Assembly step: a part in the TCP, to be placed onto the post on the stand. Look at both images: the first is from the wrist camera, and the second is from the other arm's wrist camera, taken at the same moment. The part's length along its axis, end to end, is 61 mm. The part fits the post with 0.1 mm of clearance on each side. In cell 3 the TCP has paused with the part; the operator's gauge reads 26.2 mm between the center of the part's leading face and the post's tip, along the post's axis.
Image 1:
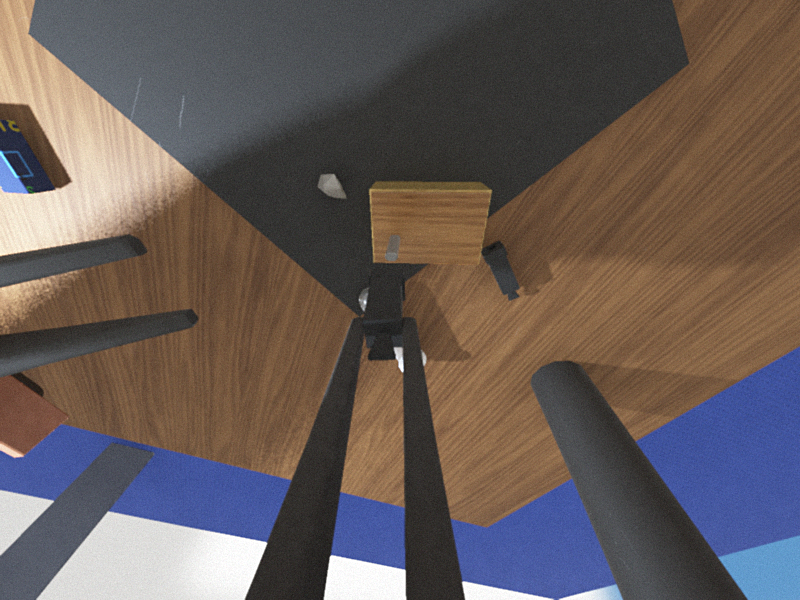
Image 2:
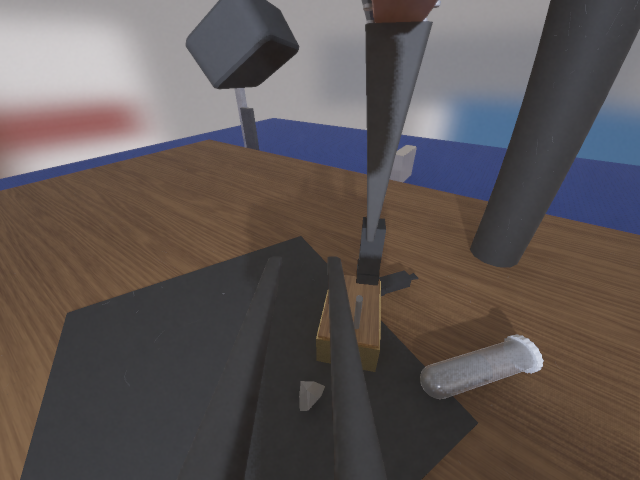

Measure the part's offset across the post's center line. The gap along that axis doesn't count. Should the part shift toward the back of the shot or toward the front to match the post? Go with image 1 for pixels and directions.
Toward the front
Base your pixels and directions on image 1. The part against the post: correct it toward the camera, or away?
toward the camera
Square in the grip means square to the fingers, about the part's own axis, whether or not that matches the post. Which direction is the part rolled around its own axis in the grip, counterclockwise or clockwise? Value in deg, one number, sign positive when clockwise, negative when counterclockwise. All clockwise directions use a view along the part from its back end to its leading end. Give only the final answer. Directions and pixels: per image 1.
-2
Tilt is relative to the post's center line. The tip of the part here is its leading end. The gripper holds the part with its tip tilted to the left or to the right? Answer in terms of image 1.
The tip is tilted to the left.
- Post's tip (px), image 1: x=391, y=257
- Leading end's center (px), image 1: x=388, y=281
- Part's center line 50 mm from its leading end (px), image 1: x=383, y=337
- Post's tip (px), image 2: x=359, y=298
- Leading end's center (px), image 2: x=367, y=276
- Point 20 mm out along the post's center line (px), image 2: x=361, y=281
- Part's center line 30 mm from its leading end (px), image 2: x=371, y=244
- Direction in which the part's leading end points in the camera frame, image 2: [0.00, 0.84, 0.54]
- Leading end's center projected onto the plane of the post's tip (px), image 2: x=364, y=299
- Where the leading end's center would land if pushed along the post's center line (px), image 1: x=391, y=262
